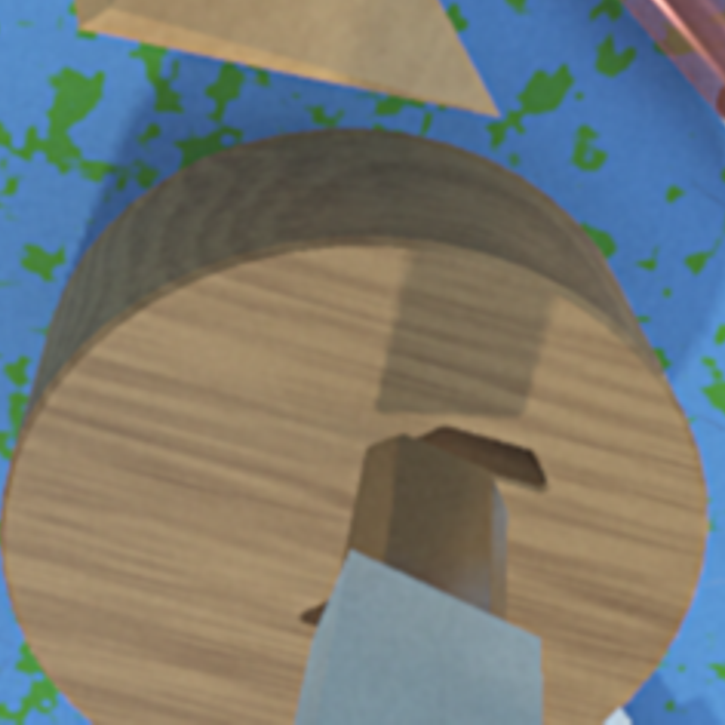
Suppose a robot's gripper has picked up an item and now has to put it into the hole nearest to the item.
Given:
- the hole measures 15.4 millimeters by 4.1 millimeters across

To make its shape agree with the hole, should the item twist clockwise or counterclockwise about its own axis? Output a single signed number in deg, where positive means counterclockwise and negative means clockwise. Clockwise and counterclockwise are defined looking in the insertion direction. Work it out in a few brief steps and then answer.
Across its leading end, its midline runs from (376, 435) to (507, 494)
Matched to the hole, that would run from (376, 434) to (507, 494)
So it's rolled about 0°
Final answer: 0

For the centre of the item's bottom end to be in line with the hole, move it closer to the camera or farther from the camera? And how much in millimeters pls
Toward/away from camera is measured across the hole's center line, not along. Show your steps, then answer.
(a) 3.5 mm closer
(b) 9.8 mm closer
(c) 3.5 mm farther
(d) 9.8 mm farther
Leading end at (441, 464), hole at (482, 455)
Gap along the axis ≈ 3.8 mm
Pushed straight in, it lands at (435, 435)
Its miss has a component of 28.8 px closer to the camera
Scale that way ≈ 8.32 px/mm
Offset = 28.8 / 8.32 = 3.5 mm
Final answer: c

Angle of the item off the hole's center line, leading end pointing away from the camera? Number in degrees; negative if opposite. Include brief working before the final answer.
Leading end at (441, 464)
20 mm back along its center line: (424, 628)
If it were straight, that would be at (480, 657)
The difference has a component of 31.2 px closer to the camera
At about 9.96 px/mm, that's 31.2 / 9.96 = 3.1 mm
Its back end leans asin(3.1 / 20) = 9° that way, so its leading end points farther from the camera
Final answer: 9
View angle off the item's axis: 36°
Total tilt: 14°
